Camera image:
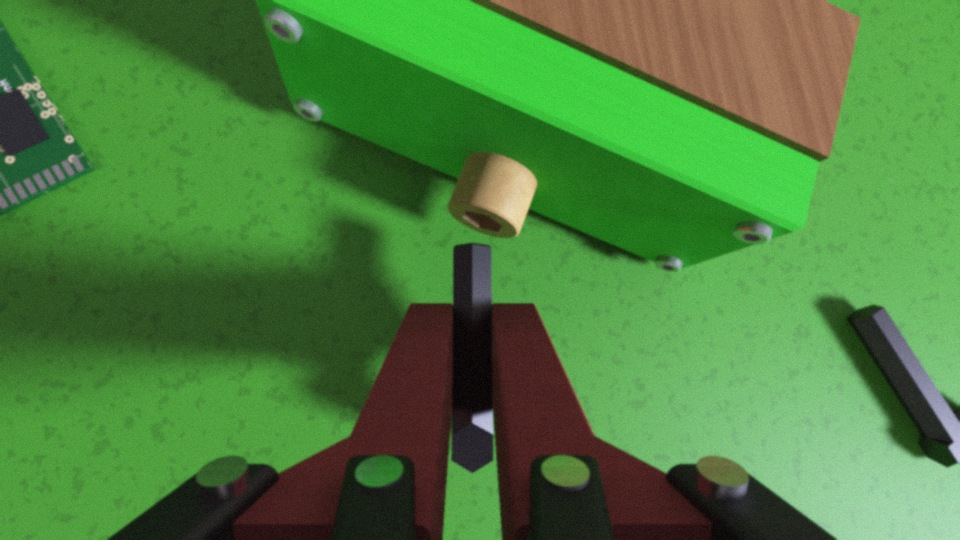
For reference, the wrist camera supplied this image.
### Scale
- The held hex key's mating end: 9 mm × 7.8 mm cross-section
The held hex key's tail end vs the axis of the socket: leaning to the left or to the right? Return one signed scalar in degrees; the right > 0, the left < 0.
21
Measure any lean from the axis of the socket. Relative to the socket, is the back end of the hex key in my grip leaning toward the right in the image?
Yes
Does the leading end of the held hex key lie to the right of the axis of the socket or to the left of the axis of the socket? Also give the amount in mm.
0.0 mm
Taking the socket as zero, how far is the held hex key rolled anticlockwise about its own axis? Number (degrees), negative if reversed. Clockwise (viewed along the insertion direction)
10
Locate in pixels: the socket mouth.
(482, 221)
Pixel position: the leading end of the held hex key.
(472, 247)
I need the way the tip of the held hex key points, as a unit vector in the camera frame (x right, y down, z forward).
[0.00, -0.98, 0.19]
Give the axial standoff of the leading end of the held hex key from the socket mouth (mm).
6.0
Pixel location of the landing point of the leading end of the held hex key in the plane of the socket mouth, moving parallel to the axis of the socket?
(482, 221)
